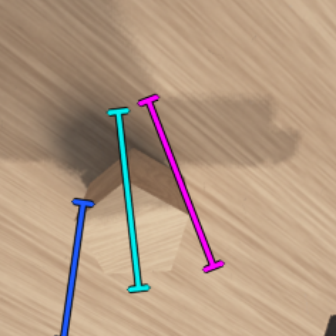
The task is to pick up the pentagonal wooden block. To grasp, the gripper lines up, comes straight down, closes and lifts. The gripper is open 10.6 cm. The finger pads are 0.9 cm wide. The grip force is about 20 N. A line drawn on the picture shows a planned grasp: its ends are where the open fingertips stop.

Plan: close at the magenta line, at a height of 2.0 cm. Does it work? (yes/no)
no
